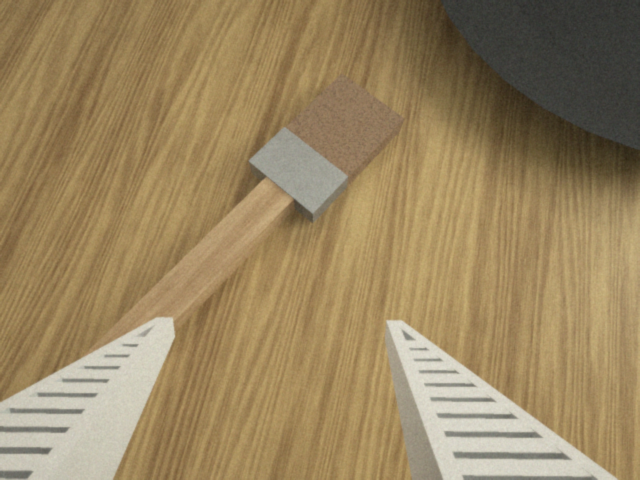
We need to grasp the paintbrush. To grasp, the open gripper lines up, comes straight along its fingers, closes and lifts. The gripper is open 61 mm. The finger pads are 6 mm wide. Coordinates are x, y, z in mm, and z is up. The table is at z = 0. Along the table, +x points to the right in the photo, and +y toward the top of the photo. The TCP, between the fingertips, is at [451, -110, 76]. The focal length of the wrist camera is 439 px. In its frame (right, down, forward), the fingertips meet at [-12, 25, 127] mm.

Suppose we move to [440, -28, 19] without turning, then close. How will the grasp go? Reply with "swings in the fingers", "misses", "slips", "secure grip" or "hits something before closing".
misses

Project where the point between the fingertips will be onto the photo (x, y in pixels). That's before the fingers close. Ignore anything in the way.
[269, 169]

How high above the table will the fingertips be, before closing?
19 mm
